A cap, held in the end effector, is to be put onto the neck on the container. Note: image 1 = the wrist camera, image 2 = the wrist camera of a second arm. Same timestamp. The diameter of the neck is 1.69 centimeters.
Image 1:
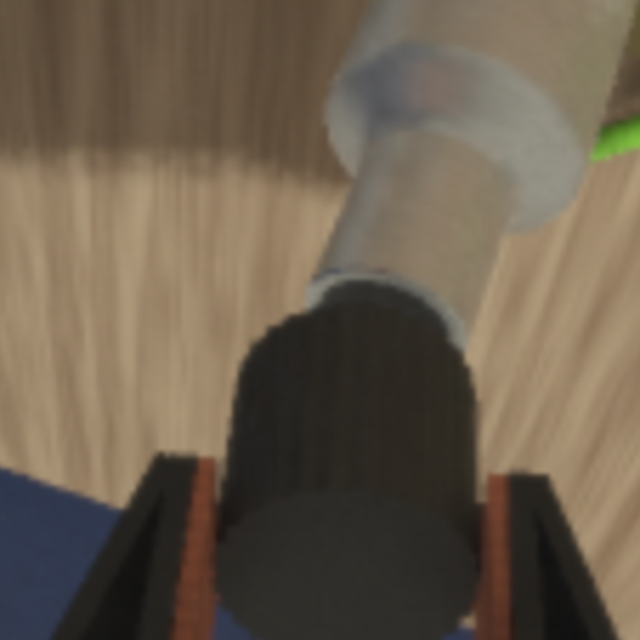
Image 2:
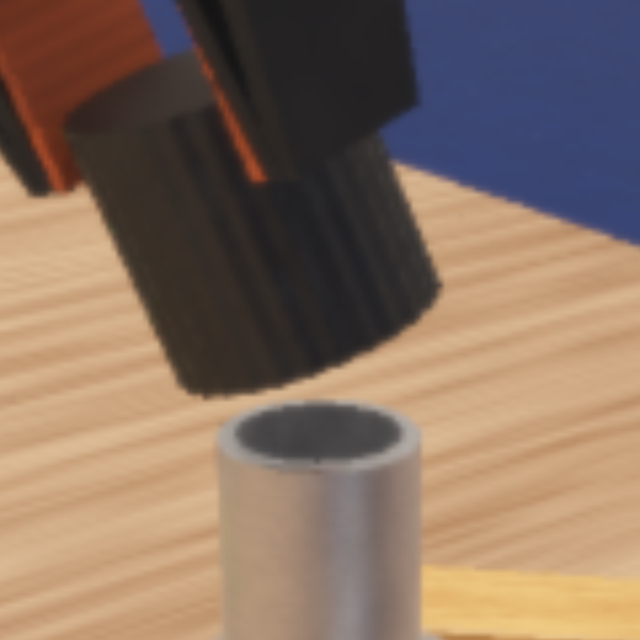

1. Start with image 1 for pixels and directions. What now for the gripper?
Tilt the cap's rear end 11.9 deg left and 17.4 deg to the far side, pivoting on its leading end. Shift the cap 1 mm to the far side. Then guide it straight on.
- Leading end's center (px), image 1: [355, 395]
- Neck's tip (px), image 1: [384, 325]
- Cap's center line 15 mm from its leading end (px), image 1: [349, 512]
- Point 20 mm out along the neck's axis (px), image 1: [319, 496]
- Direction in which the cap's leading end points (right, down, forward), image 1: [0.03, -0.71, 0.71]
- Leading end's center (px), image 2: [310, 332]
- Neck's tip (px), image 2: [319, 432]
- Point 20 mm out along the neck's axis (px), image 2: [315, 203]
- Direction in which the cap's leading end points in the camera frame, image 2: [0.28, 0.86, 0.43]
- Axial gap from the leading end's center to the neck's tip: 9 mm
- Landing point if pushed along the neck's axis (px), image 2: [312, 434]
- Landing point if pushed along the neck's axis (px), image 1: [384, 320]
